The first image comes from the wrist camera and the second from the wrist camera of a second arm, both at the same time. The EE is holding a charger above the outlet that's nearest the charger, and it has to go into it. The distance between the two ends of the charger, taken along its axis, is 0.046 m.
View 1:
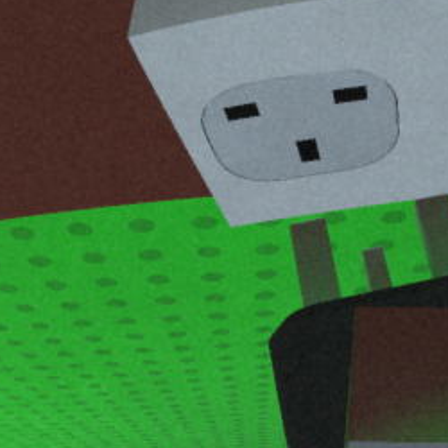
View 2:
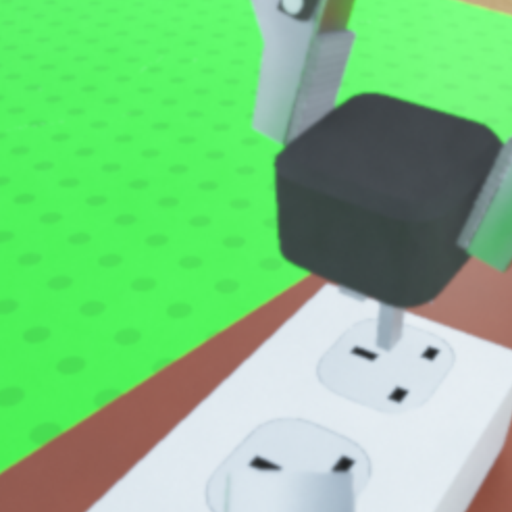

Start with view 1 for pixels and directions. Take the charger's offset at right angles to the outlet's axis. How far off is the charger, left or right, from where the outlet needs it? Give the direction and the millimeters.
11.4 mm right

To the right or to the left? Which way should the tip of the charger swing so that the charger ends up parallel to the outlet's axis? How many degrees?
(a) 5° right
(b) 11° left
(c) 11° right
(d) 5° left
a

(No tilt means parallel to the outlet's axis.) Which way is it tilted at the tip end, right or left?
left

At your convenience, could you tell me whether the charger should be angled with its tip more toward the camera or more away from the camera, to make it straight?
Toward

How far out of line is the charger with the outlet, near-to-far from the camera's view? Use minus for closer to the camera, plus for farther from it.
-1.4 mm

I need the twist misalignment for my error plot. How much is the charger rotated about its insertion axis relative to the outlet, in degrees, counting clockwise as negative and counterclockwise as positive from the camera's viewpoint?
-3°
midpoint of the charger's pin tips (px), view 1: (371, 238)
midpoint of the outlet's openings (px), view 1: (303, 130)
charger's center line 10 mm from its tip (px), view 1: (382, 285)
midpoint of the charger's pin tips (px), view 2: (378, 305)
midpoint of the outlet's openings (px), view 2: (386, 362)
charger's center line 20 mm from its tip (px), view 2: (383, 242)
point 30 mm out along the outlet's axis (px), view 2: (396, 277)
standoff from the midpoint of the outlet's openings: 28.1 mm
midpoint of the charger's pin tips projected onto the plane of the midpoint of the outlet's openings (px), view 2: (370, 384)
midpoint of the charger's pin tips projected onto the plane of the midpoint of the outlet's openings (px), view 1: (356, 121)

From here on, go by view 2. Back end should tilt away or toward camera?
away

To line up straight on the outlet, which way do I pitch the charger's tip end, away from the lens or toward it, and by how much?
Toward the lens, 5°
